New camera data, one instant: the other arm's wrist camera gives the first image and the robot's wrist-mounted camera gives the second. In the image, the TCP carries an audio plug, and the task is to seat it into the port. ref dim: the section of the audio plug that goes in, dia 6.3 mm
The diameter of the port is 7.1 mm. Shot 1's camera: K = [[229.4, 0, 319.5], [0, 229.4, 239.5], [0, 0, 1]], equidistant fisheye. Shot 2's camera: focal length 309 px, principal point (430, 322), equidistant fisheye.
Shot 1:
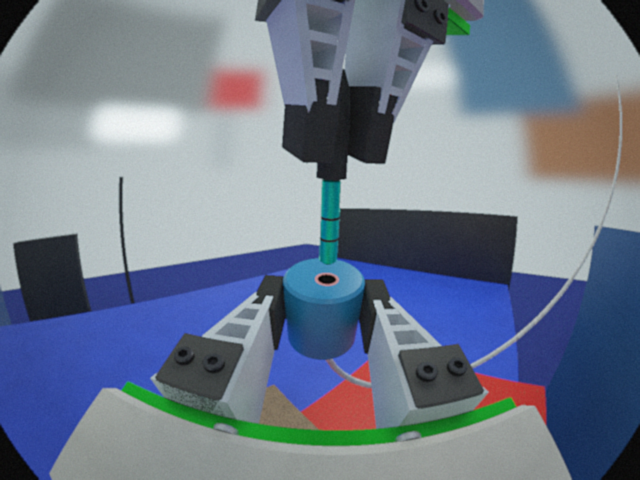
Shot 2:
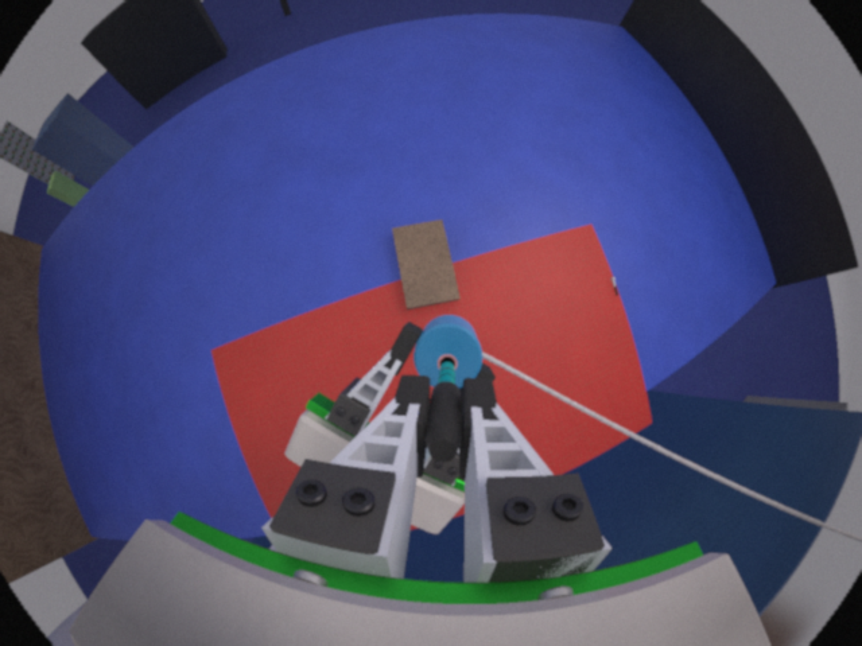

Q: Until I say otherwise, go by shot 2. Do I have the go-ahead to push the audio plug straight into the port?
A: Yes. It's lined up and straight, so push it straight in.
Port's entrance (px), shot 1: (326, 279)
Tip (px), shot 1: (327, 261)
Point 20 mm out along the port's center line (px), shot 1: (329, 229)
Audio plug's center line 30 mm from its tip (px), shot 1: (331, 178)
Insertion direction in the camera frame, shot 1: [-0.03, 0.92, 0.39]
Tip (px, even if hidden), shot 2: (447, 368)
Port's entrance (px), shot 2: (447, 363)
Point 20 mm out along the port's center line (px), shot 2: (446, 378)
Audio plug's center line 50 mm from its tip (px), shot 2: (444, 421)
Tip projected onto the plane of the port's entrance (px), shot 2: (447, 363)
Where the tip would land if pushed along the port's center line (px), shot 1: (327, 279)
